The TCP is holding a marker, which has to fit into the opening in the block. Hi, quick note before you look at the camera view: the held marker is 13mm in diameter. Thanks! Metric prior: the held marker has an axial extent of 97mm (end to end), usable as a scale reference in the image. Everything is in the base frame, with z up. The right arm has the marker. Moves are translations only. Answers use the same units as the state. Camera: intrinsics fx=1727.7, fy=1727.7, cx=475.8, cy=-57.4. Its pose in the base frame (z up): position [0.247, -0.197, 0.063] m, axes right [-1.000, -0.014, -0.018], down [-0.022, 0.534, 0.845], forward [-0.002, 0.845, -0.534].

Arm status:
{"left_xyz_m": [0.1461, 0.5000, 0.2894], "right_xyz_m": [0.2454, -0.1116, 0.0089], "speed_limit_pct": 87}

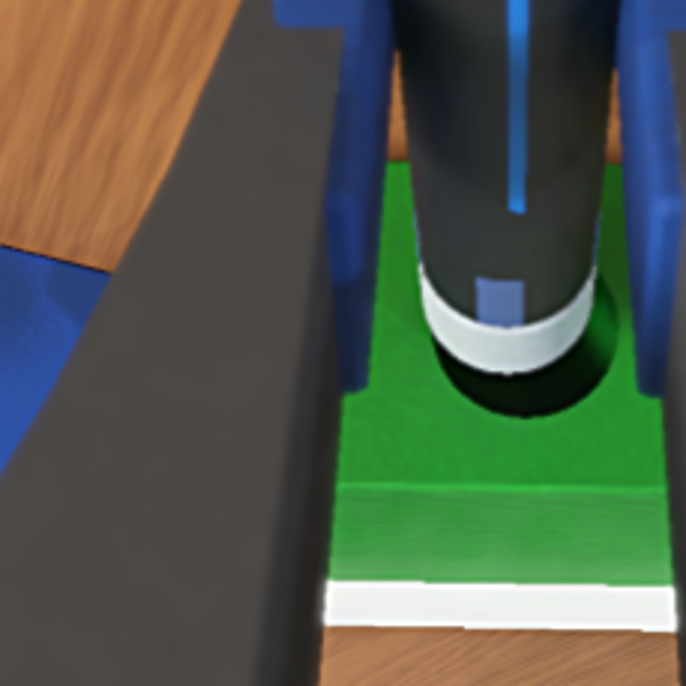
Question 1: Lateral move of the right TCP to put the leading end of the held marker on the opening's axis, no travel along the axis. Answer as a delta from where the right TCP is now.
[-0.0014, 0.0000, 0.0015]
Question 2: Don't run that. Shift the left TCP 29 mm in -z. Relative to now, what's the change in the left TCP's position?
[0.0000, 0.0000, -0.0290]
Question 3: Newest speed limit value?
87%
